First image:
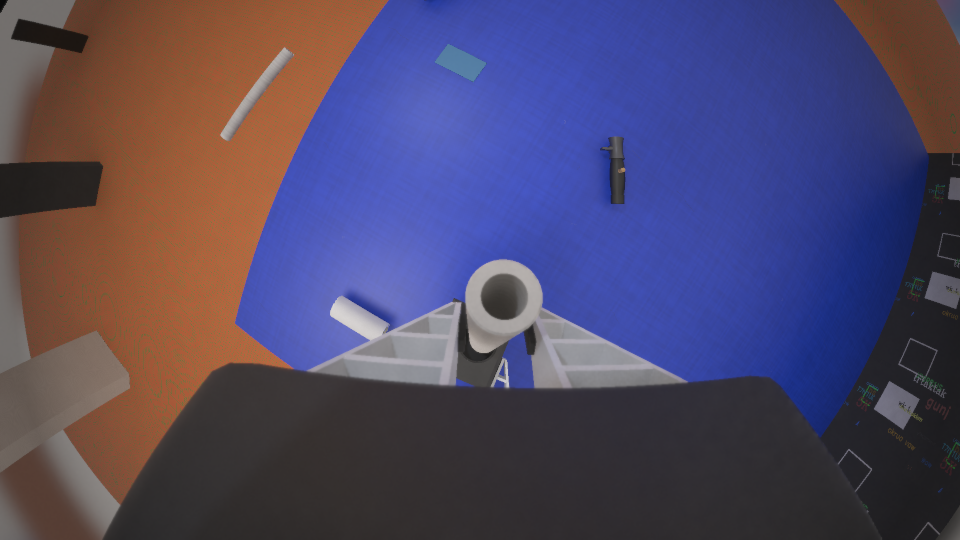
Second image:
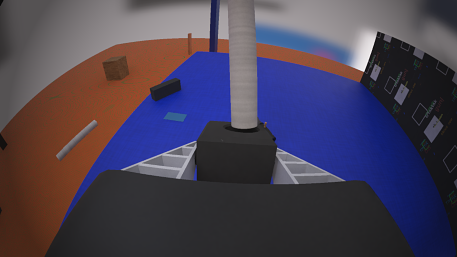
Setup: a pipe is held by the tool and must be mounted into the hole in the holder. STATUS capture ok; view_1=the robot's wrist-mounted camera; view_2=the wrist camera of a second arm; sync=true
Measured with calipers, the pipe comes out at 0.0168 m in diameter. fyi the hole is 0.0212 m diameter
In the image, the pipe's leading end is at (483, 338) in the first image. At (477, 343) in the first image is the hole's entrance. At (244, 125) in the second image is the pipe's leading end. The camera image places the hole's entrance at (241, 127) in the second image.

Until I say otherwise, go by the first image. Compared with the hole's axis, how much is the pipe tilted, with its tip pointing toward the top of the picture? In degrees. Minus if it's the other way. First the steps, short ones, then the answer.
Tip at (483, 338)
50 mm back along its center line: (487, 331)
If it were straight, that would be at (500, 331)
The difference has a component of 0.3 px toward the top of the picture
At about 2.24 px/mm, that's 0.3 / 2.24 = 0.1 mm
Its tail end leans asin(0.1 / 50) = 0° that way
Answer: 0

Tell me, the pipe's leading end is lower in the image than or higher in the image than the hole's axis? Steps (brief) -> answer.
Tip at (483, 338), hole at (477, 343)
Gap along the axis ≈ 1.1 mm
Pushed straight in, it lands at (483, 339)
Its miss has a component of 4.3 px toward the top of the picture
Scale that way ≈ 1.69 px/mm
Offset = 4.3 / 1.69 = 2.5 mm
Answer: higher

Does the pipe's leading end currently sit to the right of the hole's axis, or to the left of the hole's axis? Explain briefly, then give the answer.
Tip at (483, 338), hole at (477, 343)
Gap along the axis ≈ 1.1 mm
Pushed straight in, it lands at (483, 339)
Its miss has a component of 5.6 px to the right
Scale that way ≈ 1.69 px/mm
Offset = 5.6 / 1.69 = 3.3 mm
Answer: right

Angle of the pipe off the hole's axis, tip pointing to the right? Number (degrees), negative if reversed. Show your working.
Tip at (483, 338)
50 mm back along its center line: (487, 331)
If it were straight, that would be at (500, 331)
The difference has a component of 12.5 px to the left
At about 2.22 px/mm, that's 12.5 / 2.22 = 5.6 mm
Its tail end leans asin(5.6 / 50) = 6° that way, so its tip points to the right
Answer: 6
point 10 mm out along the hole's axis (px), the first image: (480, 342)
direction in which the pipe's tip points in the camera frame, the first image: [-0.05, 0.23, 0.97]
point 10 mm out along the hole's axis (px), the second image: (242, 112)
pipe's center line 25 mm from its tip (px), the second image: (243, 86)
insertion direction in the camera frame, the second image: [-0.07, 0.96, 0.26]
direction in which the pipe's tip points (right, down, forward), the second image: [0.03, 0.95, 0.31]
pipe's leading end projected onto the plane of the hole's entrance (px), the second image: (244, 126)

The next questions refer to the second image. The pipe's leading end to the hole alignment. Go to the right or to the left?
left

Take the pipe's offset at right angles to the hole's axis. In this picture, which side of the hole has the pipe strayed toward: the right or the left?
It has strayed toward the right.
